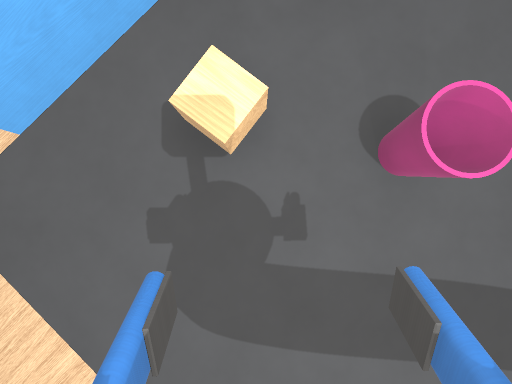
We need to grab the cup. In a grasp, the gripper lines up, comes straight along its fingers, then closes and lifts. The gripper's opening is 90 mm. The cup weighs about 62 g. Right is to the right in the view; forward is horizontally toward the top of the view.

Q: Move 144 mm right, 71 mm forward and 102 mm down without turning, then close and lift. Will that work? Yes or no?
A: Yes

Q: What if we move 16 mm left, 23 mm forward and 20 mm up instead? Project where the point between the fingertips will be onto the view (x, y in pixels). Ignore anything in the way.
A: [243, 240]

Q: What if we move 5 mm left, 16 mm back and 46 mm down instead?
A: [267, 295]
